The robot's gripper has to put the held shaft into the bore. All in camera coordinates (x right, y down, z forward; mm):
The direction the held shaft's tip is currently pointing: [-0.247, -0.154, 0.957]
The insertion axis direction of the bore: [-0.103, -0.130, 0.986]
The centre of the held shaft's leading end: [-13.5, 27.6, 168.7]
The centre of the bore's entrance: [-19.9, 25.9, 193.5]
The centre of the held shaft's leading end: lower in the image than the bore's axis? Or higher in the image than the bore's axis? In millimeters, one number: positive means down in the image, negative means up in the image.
-1.6
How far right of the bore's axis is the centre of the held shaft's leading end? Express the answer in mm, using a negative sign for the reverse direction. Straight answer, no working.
3.8
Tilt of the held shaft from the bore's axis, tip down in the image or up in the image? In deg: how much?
Up, 2 degrees
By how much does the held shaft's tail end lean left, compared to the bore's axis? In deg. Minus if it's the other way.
-8
